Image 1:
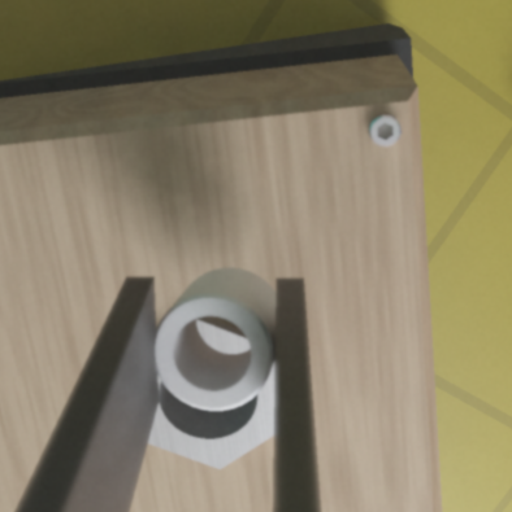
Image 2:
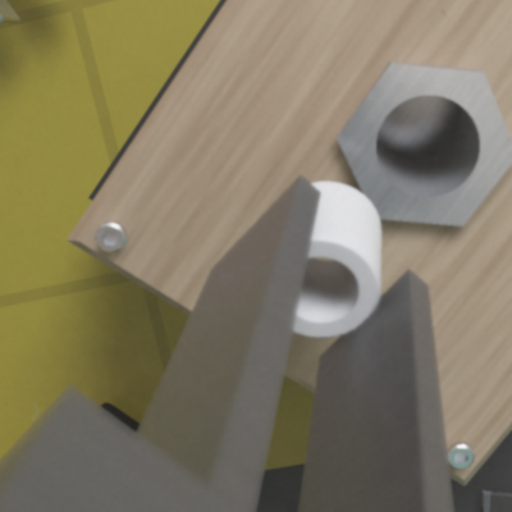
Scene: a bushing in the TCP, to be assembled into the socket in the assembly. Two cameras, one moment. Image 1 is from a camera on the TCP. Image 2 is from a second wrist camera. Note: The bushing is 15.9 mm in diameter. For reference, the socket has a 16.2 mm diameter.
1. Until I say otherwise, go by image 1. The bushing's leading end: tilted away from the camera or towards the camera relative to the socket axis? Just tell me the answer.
away

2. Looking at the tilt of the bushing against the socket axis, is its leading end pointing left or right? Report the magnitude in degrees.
7° right

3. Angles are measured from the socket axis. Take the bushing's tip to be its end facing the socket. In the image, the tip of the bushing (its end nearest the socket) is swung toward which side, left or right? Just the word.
right

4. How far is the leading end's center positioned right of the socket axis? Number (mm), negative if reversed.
+2

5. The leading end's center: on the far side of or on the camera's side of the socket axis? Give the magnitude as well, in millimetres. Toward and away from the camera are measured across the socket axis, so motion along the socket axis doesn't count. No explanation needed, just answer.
19 mm to the camera's side

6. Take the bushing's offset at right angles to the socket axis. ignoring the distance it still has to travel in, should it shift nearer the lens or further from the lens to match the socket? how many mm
further from the lens, 19 mm
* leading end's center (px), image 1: (231, 320)
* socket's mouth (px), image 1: (208, 396)
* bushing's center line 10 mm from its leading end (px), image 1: (219, 340)
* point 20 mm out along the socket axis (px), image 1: (197, 467)
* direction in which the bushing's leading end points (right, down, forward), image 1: [0.08, -0.22, 0.97]
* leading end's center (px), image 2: (327, 230)
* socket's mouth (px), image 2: (428, 147)
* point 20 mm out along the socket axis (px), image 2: (441, 179)
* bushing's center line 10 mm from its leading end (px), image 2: (323, 265)
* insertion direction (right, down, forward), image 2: [-0.06, -0.28, 0.96]
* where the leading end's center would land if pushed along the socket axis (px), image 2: (327, 212)
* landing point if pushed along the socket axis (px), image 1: (234, 295)

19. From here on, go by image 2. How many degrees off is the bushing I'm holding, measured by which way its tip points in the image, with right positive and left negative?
3°

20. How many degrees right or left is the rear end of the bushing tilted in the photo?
3° left.

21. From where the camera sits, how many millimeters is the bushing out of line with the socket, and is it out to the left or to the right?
16 mm, to the left

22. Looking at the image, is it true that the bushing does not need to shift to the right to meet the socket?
No
